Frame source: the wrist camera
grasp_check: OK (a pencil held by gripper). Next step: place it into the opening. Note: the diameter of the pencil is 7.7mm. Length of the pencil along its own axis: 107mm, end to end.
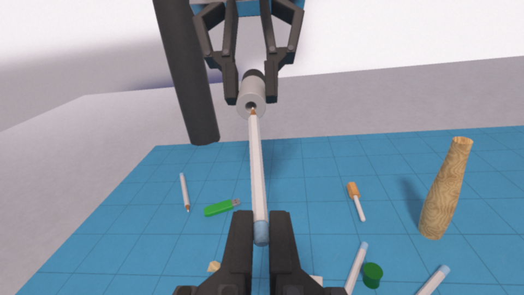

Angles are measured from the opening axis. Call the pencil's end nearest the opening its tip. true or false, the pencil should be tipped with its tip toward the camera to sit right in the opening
false

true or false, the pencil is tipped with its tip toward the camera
true

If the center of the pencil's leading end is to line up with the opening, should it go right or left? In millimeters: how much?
left, 1 mm

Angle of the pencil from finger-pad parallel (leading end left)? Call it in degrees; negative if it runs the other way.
4

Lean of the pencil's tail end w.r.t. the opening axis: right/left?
right

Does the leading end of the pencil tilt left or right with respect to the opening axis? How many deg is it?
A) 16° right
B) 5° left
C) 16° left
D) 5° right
B

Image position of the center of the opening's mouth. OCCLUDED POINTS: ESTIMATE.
(251, 107)

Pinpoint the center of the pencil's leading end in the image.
(252, 107)

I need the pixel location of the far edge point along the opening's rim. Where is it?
(250, 112)

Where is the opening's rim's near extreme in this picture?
(251, 101)

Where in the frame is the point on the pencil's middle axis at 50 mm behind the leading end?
(255, 154)

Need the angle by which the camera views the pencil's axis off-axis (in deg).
36°

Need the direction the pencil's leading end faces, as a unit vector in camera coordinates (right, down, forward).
[-0.07, -0.72, 0.70]

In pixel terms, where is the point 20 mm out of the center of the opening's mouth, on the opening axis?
(249, 118)

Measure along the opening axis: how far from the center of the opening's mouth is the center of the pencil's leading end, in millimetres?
2 mm

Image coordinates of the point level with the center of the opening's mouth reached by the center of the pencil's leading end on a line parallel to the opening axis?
(252, 106)

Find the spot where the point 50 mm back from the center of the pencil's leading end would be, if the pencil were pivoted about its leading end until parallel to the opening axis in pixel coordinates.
(249, 142)
